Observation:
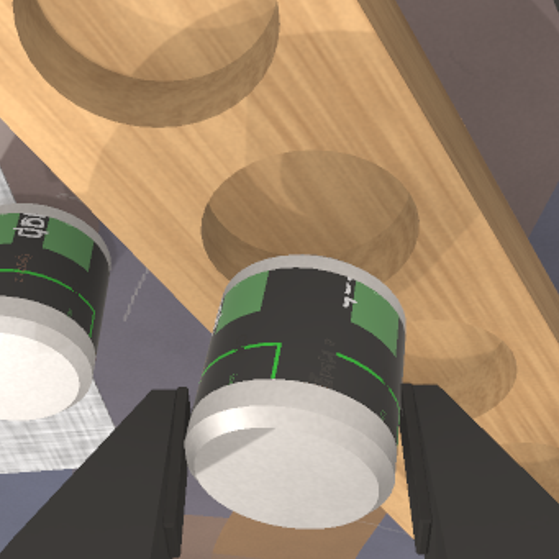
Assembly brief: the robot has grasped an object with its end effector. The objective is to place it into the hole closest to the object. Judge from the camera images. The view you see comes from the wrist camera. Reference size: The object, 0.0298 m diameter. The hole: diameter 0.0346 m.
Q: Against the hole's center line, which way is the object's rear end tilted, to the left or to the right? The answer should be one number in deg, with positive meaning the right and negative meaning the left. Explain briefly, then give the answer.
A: Leading end at (314, 310)
30 mm back along its center line: (286, 474)
If it were straight, that would be at (321, 476)
The difference has a component of 34.4 px to the left
At about 7.21 px/mm, that's 34.4 / 7.21 = 4.8 mm
Its rear end leans asin(4.8 / 30) = 9° that way, so its leading end points to the right
Answer: -9

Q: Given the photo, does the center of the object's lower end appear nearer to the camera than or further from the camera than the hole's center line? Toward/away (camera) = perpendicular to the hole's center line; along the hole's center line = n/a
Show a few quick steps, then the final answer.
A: Leading end at (314, 310), hole at (309, 233)
Gap along the axis ≈ 6.6 mm
Pushed straight in, it lands at (312, 279)
Its miss has a component of 46.4 px further from the camera
Scale that way ≈ 4.22 px/mm
Offset = 46.4 / 4.22 = 11.0 mm
Answer: further

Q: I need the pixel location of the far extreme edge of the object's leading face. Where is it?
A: (316, 359)

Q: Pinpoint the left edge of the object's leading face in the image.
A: (236, 303)

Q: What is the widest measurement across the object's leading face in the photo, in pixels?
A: 159 px

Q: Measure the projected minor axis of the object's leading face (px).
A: 102 px

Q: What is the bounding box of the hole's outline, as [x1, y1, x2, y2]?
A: [201, 150, 419, 303]

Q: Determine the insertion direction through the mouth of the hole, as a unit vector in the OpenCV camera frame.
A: [0.00, -0.69, 0.73]

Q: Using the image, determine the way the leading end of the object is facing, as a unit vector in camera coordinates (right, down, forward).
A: [0.16, -0.68, 0.71]

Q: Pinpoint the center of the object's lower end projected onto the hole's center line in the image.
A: (311, 263)

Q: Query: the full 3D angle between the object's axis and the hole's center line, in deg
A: 9°
